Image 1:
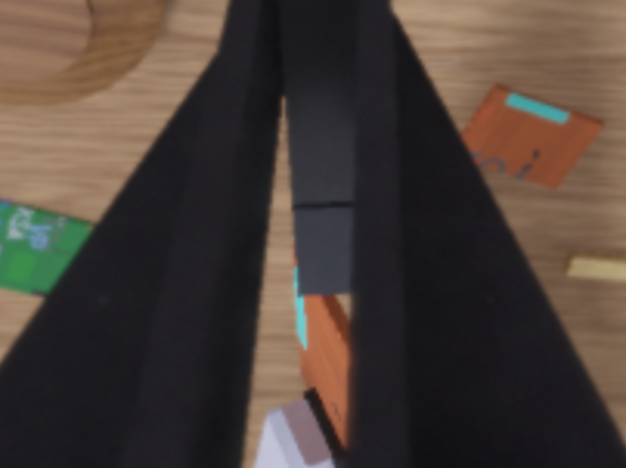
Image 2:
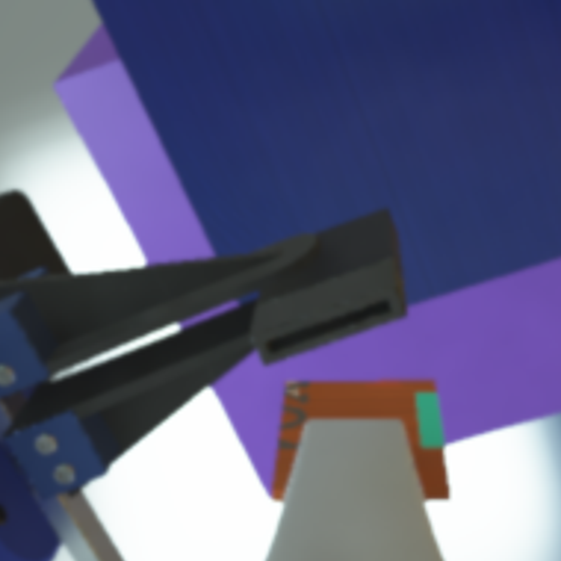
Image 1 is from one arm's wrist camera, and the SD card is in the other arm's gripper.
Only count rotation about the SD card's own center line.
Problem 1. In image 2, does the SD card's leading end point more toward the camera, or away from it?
away

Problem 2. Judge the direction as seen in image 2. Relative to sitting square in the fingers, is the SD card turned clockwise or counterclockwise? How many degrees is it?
0°
